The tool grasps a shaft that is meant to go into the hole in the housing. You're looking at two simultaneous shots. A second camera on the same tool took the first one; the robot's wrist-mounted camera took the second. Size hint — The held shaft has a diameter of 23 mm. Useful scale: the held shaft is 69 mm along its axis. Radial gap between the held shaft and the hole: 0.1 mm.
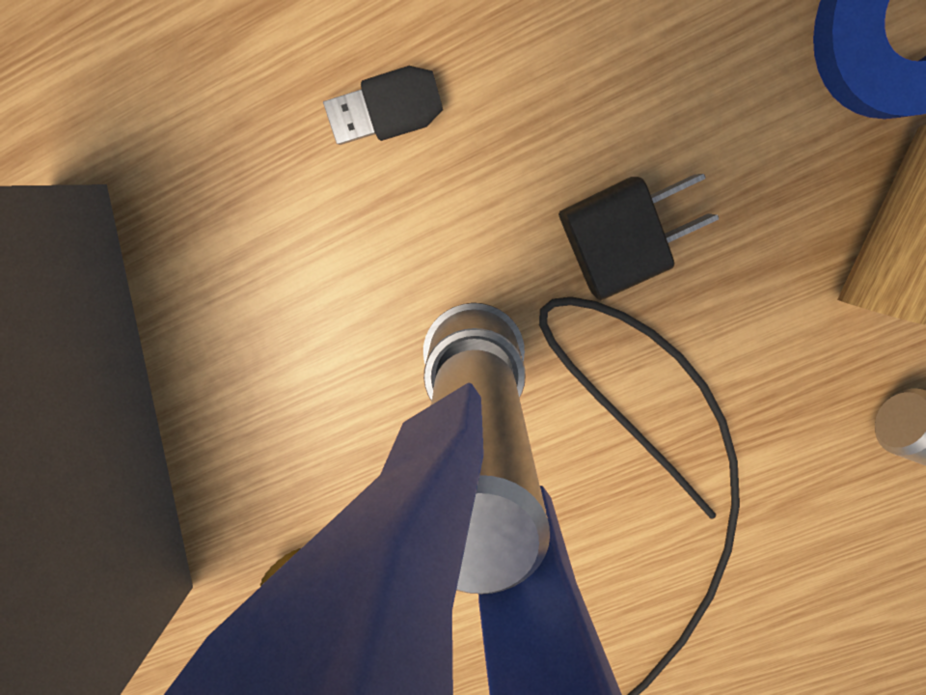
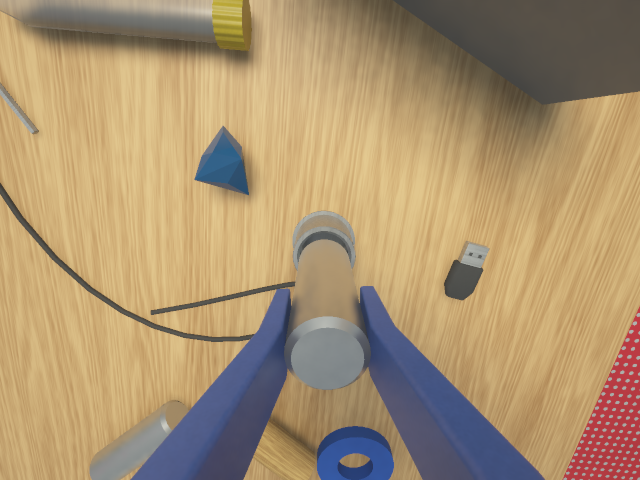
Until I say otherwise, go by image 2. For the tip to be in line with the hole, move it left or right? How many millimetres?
Right, 0.1 mm

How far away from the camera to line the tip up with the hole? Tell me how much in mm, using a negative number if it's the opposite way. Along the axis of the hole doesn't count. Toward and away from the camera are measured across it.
0.0
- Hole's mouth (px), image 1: [474, 377]
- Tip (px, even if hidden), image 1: [475, 386]
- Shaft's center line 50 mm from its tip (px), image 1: [477, 481]
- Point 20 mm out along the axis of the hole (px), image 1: [475, 405]
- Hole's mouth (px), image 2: [324, 257]
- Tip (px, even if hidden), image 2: [324, 262]
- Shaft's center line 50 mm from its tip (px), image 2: [326, 320]
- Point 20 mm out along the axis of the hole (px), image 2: [324, 273]
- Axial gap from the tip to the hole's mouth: 6.4 mm
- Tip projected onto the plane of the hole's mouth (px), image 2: [324, 257]
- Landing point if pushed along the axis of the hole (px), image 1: [474, 378]
